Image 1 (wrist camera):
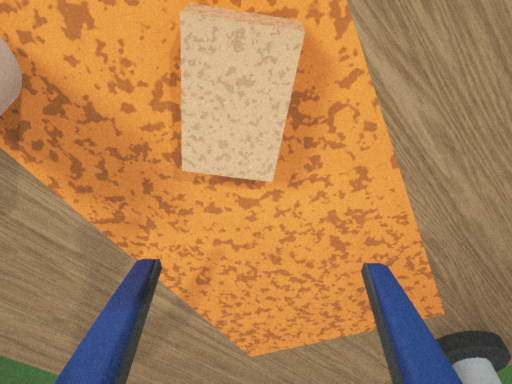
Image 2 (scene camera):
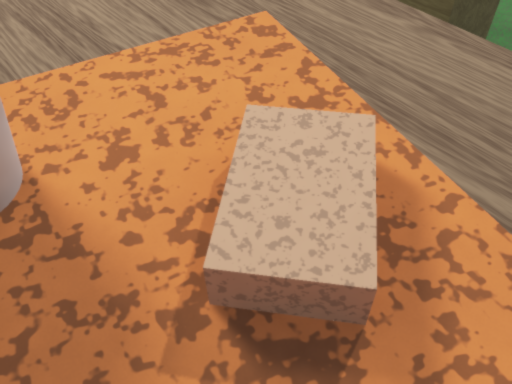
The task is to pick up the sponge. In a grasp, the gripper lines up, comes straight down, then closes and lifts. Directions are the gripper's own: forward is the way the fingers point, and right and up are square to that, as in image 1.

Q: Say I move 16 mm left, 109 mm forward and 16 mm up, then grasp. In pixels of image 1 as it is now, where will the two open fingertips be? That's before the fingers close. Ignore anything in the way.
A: (176, 93) and (294, 94)

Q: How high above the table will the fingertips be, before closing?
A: 14 mm

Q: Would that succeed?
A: Yes.

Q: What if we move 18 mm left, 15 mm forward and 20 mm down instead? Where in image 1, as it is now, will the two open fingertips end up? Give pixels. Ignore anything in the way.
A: (137, 263) and (300, 266)

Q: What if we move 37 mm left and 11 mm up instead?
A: (39, 239) and (250, 243)

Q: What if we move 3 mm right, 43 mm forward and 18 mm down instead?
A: (197, 215) and (339, 217)

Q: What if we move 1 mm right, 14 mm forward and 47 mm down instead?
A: (190, 302) and (336, 305)

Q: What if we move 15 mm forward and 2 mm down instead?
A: (172, 234) and (351, 237)

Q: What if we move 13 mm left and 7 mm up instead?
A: (118, 248) and (326, 252)

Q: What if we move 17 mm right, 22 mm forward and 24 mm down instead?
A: (222, 257) and (376, 259)
